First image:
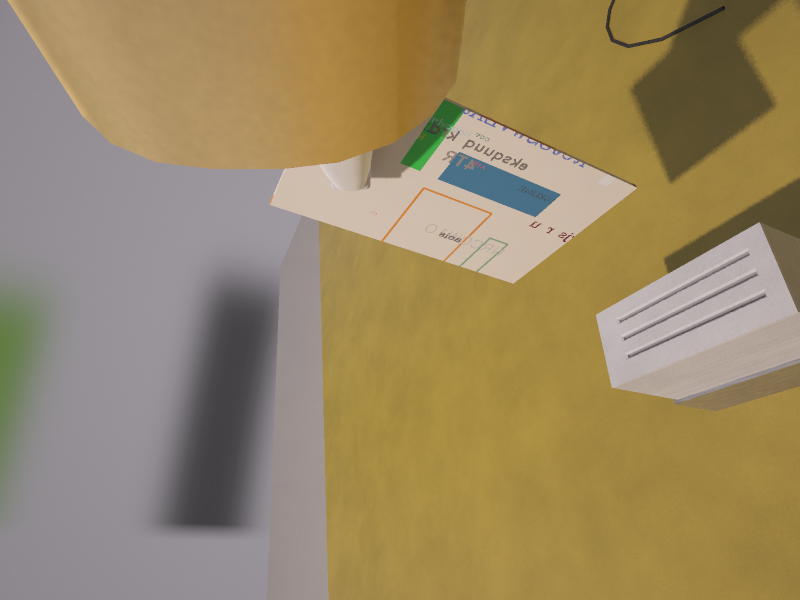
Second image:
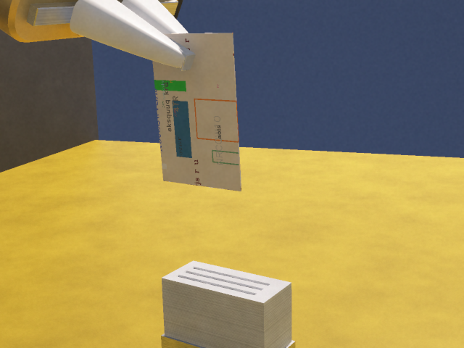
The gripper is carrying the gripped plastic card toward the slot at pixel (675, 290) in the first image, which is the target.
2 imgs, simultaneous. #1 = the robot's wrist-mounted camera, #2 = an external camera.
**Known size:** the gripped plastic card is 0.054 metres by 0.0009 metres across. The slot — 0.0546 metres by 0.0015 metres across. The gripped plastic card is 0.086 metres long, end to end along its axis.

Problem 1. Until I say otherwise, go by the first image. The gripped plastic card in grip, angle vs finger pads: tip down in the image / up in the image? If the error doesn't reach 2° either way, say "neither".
neither
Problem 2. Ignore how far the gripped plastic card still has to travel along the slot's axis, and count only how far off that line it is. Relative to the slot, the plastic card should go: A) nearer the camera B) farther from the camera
B
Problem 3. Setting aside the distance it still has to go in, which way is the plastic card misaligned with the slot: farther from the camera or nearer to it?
Nearer
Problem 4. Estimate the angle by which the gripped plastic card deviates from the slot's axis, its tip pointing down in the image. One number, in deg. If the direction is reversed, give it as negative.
2
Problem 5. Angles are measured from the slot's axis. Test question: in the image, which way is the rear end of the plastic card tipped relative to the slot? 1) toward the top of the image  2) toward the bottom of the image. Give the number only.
1
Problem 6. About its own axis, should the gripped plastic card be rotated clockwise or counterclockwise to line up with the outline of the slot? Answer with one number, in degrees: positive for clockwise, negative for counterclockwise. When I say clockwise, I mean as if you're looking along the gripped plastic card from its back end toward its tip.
1
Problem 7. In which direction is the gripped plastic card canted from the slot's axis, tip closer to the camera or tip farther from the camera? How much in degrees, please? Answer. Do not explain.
2° closer
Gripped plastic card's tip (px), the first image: [567, 240]
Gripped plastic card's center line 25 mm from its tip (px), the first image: [501, 215]
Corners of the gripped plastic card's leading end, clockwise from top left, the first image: [516, 279], [633, 188], [633, 191], [516, 281]
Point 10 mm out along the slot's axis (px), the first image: [656, 284]
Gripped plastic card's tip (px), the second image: [201, 186]
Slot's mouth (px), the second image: [214, 284]
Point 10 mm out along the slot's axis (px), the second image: [214, 268]
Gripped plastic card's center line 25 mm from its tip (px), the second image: [197, 143]
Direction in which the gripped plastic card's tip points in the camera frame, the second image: [0.06, 0.96, 0.28]
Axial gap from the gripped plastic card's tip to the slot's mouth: 59 mm
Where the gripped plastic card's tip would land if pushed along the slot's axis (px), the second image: [204, 281]
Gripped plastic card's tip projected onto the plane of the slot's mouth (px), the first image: [695, 282]
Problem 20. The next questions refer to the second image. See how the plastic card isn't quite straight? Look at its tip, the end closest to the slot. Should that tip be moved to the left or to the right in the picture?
Left
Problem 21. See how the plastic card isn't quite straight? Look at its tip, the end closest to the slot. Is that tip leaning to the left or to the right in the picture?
Right
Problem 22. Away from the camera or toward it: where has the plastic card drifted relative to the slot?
Away from it
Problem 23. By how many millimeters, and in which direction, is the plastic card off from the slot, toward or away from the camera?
5 mm away from the camera
